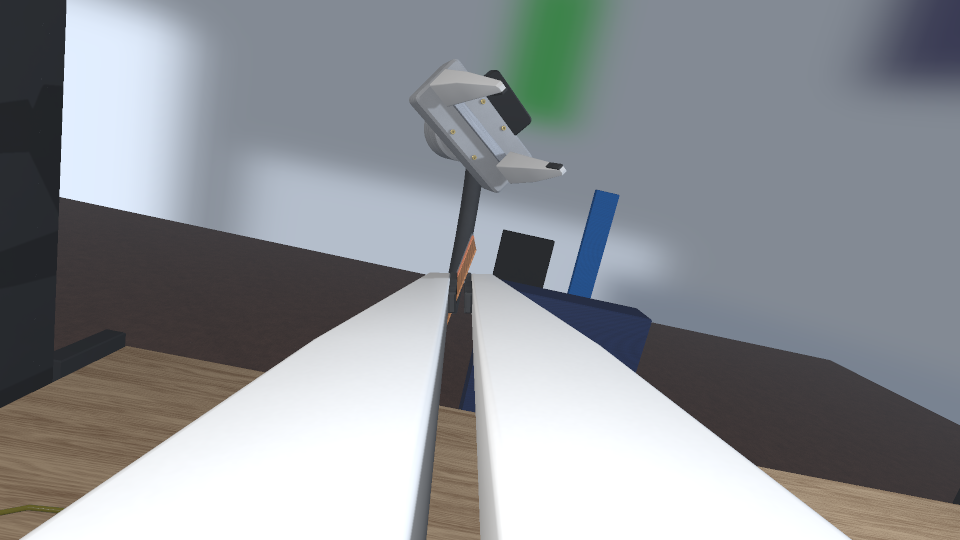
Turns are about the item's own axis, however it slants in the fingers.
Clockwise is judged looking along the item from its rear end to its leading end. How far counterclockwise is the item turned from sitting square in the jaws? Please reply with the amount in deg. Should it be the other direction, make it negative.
-19
